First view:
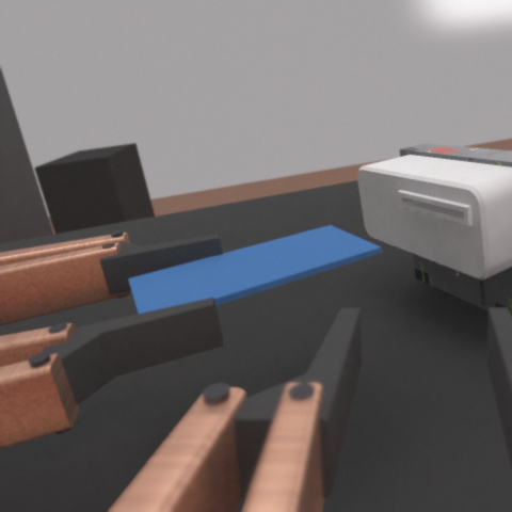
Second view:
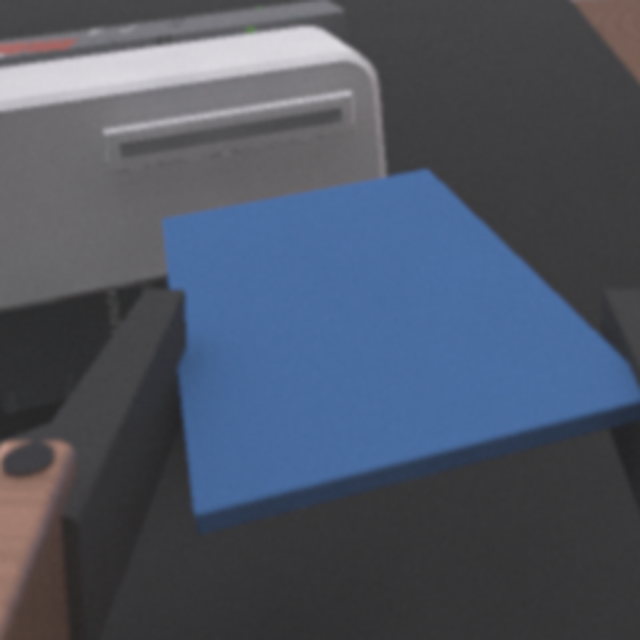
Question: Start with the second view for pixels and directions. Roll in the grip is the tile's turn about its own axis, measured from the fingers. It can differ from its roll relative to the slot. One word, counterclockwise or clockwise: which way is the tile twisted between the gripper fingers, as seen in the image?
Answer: counterclockwise
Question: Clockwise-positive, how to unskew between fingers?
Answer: +6°
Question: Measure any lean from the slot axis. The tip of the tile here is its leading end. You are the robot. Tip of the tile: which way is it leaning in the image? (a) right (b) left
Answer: a
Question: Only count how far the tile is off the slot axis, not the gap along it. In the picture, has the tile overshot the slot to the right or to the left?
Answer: It has overshot to the right.
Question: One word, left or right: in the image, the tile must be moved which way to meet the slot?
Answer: left
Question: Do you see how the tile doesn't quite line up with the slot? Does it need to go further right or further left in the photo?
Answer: It needs to go further left.
